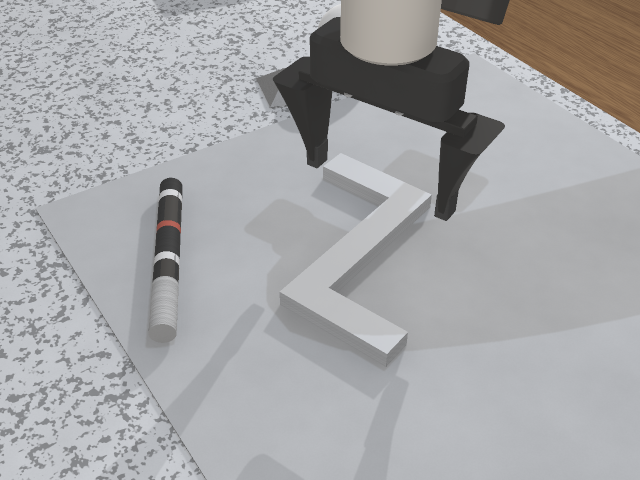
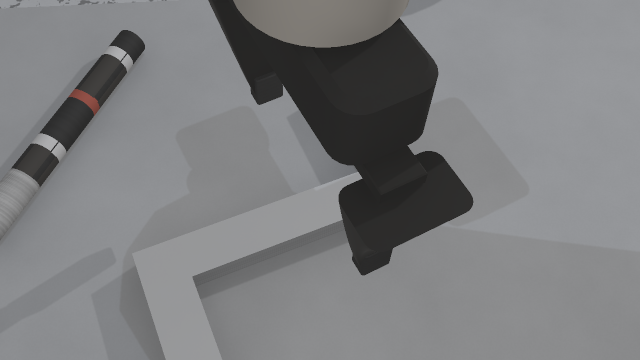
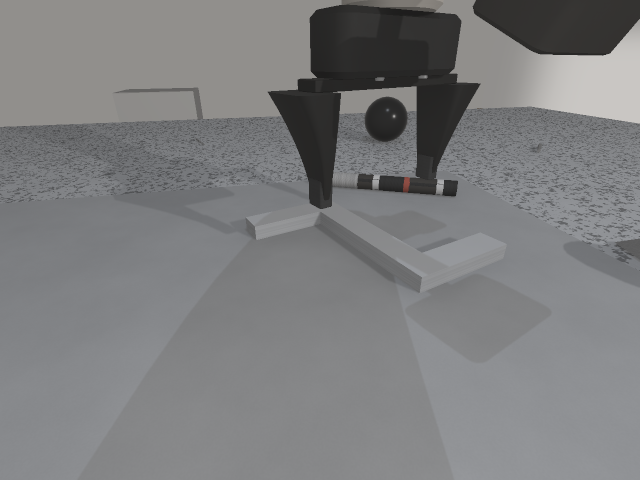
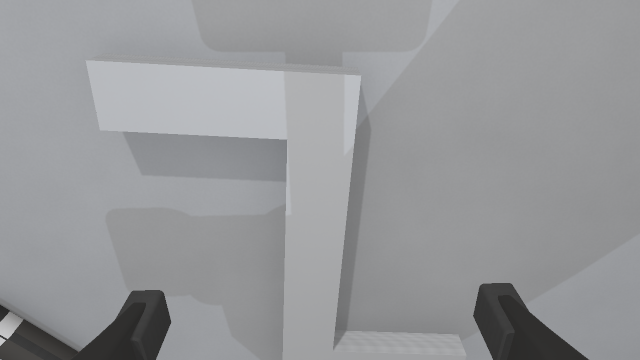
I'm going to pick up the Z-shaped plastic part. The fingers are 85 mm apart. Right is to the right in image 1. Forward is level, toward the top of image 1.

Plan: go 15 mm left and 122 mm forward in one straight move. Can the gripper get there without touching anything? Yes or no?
Yes
